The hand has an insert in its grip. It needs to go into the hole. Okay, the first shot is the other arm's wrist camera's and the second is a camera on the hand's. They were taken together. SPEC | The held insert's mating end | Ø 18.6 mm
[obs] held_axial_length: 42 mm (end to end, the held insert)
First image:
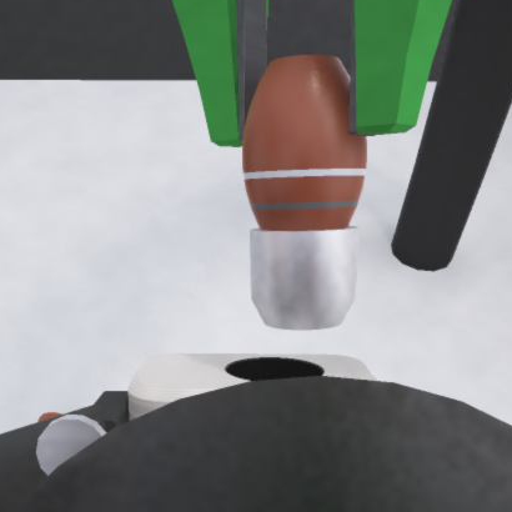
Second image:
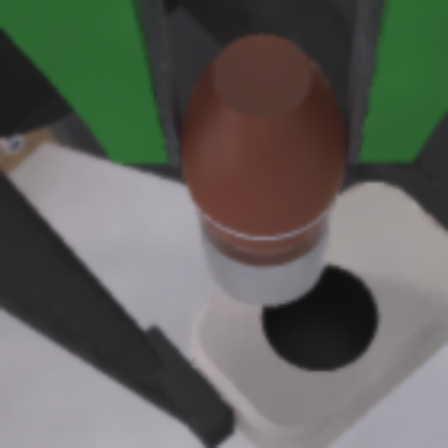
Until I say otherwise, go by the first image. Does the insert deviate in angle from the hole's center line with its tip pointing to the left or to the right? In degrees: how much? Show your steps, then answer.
Tip at [302, 322]
30 mm back along its center line: [304, 141]
If it were straight, that would be at [311, 141]
The difference has a component of 7.4 px to the left
At about 6.1 px/mm, that's 7.4 / 6.1 = 1.2 mm
Its back end leans asin(1.2 / 30) = 2° that way, so its tip points to the right
Answer: 2 degrees right

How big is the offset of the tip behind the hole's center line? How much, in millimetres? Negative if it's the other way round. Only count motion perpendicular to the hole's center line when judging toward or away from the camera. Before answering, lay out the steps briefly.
The first image: tip at [302, 322], hole at [274, 369]
The second image: tip at [265, 265], hole at [320, 316]
Let g be the gap along the axis, d the offset away from the first image's camera, and s the offset to the right in the first image
s ≈ 5.0 mm
In the first image it looks 8.6 mm out along the axis: 0.97 g + 0.26 d - 0.01 s = 8.6
In the second image it looks 7.4 mm out along the axis: 0.41 g - 0.7 d - 0.58 s = 7.4
Solving: g = 11.1 mm, d = -8.2 mm
Answer: -8.2
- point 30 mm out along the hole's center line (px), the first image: [279, 210]
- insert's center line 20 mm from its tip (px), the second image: [264, 191]
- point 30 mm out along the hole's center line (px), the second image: [325, 223]
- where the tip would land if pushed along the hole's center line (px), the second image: [267, 296]
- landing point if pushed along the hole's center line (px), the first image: [300, 381]

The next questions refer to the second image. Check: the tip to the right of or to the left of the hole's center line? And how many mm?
8.8 mm left

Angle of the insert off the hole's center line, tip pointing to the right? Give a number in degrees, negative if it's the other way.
-2

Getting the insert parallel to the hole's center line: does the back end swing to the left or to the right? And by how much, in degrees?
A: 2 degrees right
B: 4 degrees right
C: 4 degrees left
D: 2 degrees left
D

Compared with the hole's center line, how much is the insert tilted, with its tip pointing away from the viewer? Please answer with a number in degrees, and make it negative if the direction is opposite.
-2

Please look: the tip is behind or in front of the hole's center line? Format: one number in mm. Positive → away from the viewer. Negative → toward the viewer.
3.8

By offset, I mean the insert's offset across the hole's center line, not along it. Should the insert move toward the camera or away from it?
toward
